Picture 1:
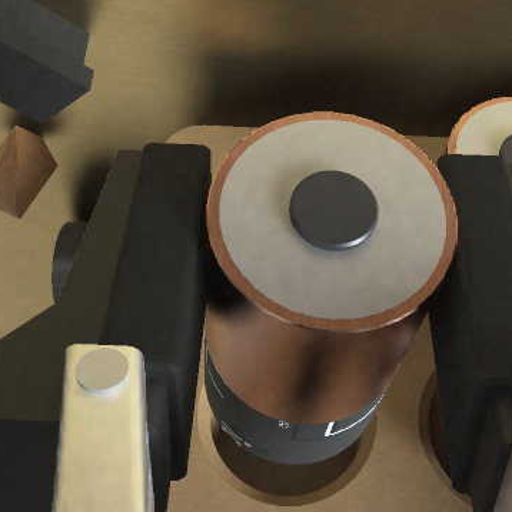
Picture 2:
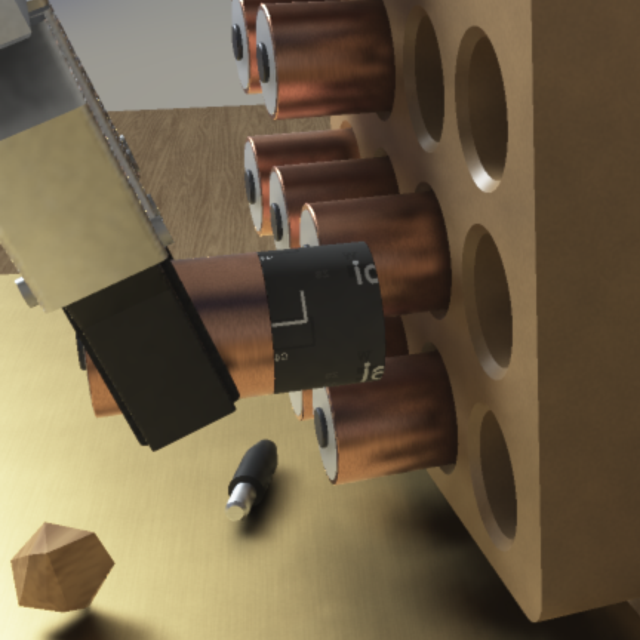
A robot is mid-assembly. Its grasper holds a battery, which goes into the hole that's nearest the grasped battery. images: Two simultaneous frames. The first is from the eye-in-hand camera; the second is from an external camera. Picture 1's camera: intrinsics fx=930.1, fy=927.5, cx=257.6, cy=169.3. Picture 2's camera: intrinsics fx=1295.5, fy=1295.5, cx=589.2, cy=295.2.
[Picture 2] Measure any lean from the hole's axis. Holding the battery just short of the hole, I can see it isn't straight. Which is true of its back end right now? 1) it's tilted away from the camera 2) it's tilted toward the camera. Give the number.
1
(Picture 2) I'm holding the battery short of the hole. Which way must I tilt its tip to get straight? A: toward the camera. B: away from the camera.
B
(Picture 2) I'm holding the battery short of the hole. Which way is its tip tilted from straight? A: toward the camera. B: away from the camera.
A
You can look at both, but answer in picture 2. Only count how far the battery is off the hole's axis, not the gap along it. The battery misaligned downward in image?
No
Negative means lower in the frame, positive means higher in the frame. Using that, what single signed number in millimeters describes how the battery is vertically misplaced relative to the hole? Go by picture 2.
+1 mm
